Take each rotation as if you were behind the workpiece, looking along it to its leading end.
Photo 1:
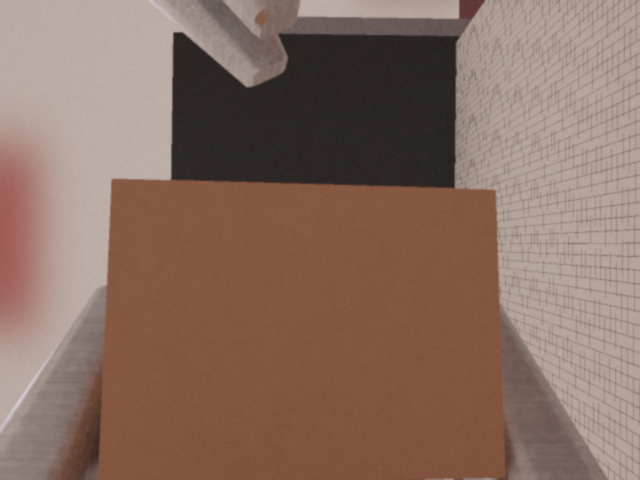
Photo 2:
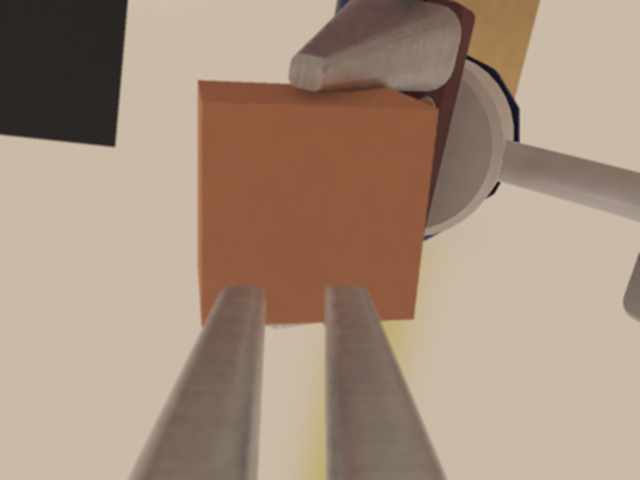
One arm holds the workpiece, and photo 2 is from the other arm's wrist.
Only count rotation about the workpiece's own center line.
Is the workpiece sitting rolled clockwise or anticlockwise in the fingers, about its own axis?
Clockwise
